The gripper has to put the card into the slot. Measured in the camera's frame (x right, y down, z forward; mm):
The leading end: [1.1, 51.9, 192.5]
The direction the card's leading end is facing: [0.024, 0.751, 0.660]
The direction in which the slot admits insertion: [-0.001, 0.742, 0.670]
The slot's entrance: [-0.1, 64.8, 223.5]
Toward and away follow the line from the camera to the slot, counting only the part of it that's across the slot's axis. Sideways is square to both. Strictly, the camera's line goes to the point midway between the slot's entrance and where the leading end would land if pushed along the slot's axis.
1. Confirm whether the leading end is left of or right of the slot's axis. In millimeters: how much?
Right, 1.2 mm

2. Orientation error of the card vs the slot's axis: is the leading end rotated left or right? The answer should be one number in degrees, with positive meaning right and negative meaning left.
1

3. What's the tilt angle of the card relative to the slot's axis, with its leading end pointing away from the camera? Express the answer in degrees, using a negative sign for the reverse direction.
-1

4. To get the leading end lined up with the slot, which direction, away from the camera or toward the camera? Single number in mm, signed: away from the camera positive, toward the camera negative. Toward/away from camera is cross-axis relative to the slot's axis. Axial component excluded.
14.4
